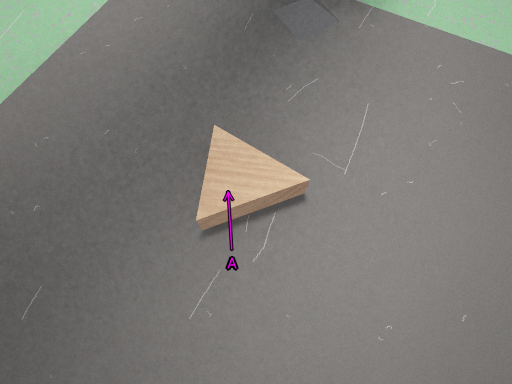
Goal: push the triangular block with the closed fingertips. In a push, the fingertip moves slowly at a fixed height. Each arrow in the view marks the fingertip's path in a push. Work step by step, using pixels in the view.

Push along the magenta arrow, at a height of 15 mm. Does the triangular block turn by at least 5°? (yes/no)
Center of mass: [241, 180]
Path: [231, 249] to [228, 191]
Looking along the push, its line passes 8 mm left of the center of mass.
Pushing on the left turns it clockwise.
Answer: yes
